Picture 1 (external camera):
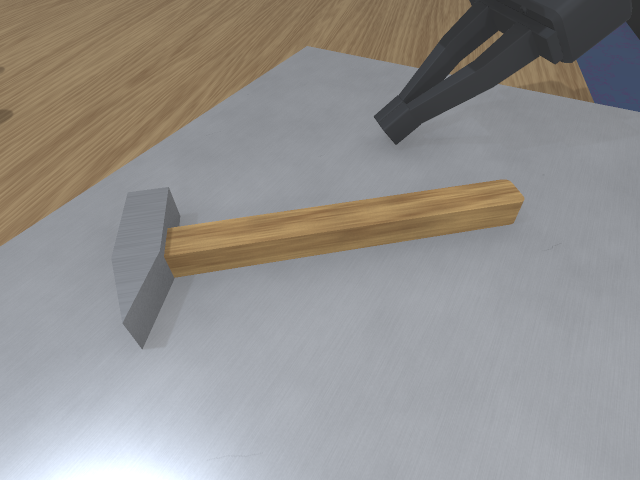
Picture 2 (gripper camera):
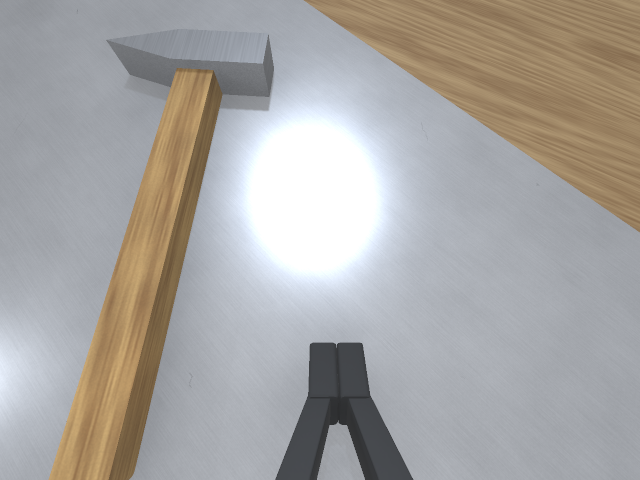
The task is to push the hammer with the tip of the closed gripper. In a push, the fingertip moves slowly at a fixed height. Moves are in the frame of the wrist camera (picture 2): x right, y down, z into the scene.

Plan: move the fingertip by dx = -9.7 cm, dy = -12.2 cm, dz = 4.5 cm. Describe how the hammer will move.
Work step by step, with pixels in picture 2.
The push goes from [335, 357] to [158, 108].
In picture 2, it goes mostly up.
The center of mass is at [202, 81].
The push's line passes left of the center of mass.
Pushing up, left of the center of mass, turns it clockwise.
Answer: It slides, and turns clockwise by about 45° (seen from above).
